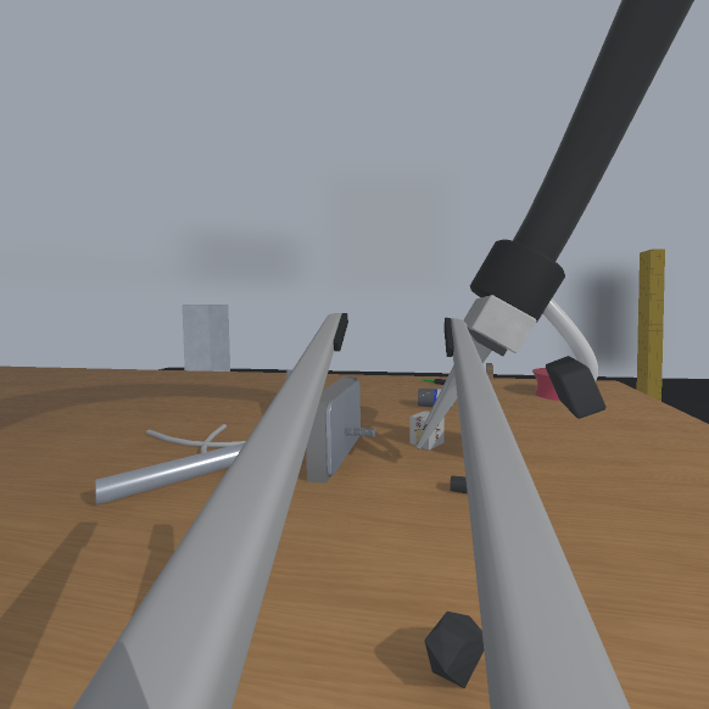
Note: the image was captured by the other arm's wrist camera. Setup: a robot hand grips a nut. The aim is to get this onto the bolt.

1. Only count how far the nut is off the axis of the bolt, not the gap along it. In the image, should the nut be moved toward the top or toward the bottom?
Top
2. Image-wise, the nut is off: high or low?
Low
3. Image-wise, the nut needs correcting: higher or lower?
Higher
